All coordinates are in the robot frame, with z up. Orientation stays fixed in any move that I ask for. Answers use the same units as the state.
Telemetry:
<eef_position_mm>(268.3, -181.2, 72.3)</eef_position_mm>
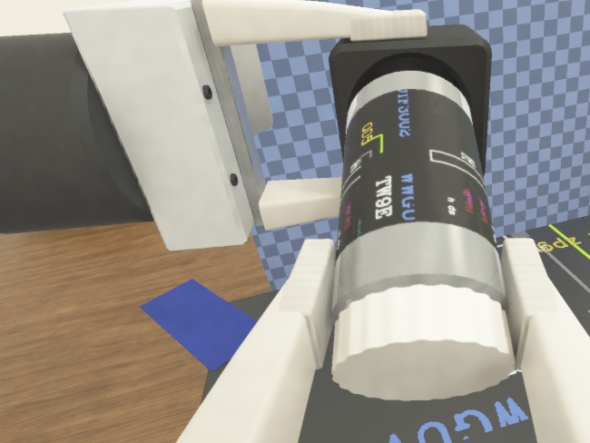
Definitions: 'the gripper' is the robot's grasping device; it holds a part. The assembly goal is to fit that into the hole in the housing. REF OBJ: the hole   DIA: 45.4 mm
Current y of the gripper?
-181.2
